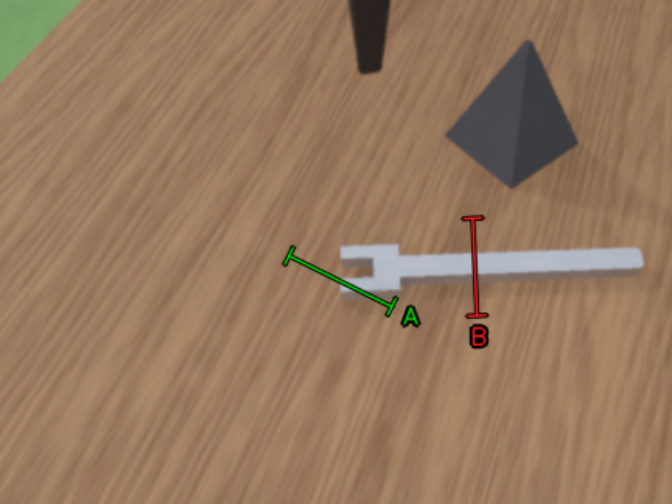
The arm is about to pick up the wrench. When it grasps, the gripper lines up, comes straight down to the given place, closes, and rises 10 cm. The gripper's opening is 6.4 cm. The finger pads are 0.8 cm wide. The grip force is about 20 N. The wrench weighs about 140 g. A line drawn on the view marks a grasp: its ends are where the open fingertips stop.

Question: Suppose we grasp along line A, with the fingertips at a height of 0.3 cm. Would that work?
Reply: No.
